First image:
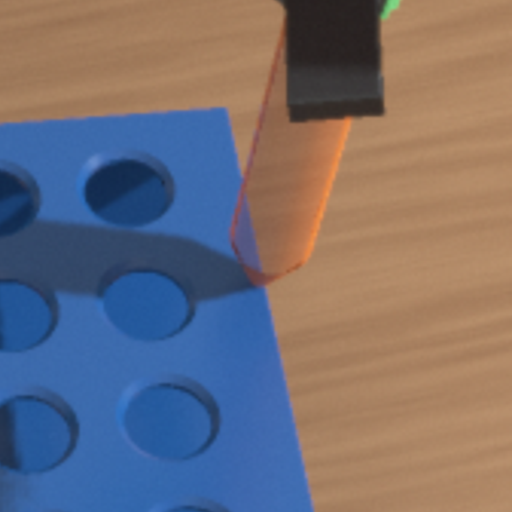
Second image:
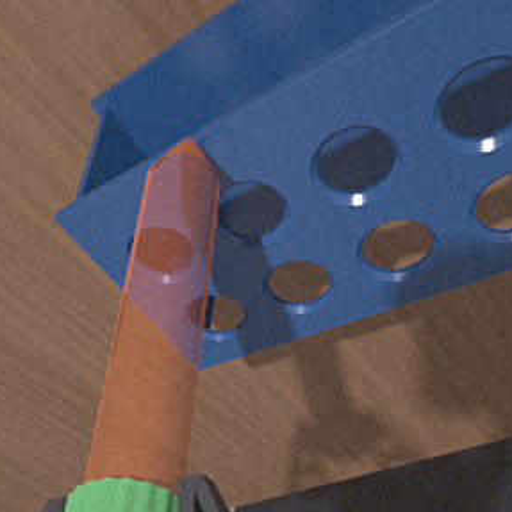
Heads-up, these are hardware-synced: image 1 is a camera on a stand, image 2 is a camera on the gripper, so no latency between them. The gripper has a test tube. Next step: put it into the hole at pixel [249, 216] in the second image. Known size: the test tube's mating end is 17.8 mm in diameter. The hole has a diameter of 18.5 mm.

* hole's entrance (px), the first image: (146, 298)
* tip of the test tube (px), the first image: (260, 278)
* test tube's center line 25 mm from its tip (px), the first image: (277, 215)
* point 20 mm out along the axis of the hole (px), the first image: (154, 244)
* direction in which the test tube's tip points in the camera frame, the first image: [-0.07, 0.53, 0.85]
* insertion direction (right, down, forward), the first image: [-0.04, 0.58, 0.82]
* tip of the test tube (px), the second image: (189, 147)
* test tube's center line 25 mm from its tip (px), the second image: (178, 213)
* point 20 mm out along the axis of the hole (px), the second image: (241, 270)
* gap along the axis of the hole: 0.3 mm
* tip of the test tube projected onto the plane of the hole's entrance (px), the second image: (189, 146)
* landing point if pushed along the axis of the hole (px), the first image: (259, 279)

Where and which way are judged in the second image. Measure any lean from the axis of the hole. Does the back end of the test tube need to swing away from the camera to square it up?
Yes

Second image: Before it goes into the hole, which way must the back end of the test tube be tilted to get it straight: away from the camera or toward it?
The back end must be tilted 3° away from the camera.

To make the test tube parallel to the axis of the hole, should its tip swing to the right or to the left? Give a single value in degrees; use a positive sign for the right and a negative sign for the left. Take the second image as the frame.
+2

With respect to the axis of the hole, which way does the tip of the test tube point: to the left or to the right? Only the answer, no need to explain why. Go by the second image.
left

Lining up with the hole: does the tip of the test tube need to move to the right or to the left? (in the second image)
right

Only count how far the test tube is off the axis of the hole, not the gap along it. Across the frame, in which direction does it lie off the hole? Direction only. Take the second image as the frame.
left

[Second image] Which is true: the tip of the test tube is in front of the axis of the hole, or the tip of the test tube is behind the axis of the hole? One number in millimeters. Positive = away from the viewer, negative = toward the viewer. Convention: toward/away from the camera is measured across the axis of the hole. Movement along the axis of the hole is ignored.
-17.4

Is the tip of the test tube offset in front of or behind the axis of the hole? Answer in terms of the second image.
in front

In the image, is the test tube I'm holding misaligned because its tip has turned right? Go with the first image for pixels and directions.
No

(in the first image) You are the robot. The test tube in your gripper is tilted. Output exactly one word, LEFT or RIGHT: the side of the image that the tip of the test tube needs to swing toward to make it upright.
RIGHT
